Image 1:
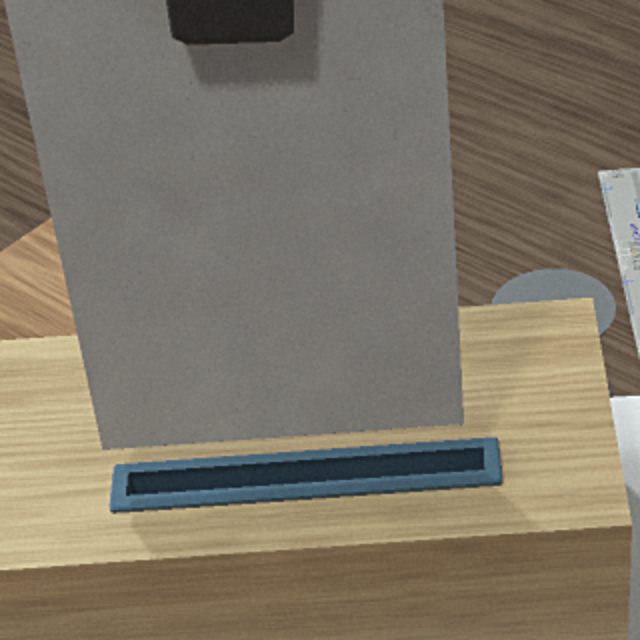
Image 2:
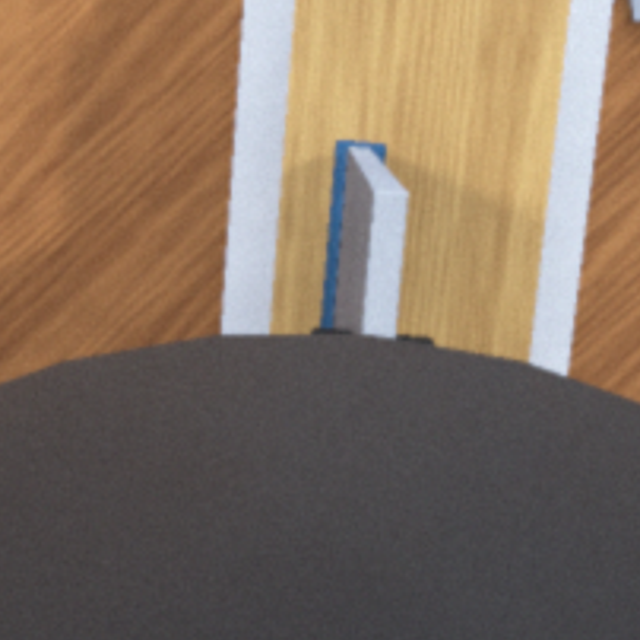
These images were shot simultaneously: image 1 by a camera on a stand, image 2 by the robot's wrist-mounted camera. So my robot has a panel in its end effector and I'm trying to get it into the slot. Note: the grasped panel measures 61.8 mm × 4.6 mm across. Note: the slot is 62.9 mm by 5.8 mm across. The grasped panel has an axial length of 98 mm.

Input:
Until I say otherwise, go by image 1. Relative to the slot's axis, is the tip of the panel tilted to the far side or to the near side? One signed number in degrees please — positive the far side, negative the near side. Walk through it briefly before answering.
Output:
If it were straight, the panel would be seen about 47° from end-on
It's seen about 51° from end-on
Its rear end leans 51 - 47 = 4° to the far side, so its tip points to the near side
Answer: -4
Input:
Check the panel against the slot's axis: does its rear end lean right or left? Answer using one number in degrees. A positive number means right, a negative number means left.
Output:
1
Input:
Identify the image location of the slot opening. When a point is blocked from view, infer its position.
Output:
x=305, y=471
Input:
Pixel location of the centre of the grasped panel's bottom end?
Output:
x=283, y=429
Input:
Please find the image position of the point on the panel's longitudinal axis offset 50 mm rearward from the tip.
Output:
x=249, y=177
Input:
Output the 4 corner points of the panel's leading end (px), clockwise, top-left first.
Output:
x=104, y=433, x=462, y=408, x=464, y=425, x=102, y=450
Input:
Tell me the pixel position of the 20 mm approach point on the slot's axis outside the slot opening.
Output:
x=293, y=386
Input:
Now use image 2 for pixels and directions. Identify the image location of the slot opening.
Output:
x=347, y=293
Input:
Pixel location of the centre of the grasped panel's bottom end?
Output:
x=347, y=289
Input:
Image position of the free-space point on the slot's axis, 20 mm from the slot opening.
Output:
x=344, y=309
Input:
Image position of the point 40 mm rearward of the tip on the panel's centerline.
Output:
x=354, y=327
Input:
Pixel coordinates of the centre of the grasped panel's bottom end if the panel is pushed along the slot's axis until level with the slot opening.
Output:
x=348, y=282
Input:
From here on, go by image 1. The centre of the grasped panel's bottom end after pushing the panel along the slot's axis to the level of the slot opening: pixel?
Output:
x=290, y=472
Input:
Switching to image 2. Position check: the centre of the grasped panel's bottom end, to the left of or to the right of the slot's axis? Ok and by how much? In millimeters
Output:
Right, 0.2 mm
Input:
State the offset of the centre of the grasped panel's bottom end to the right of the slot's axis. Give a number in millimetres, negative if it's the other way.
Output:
0.2
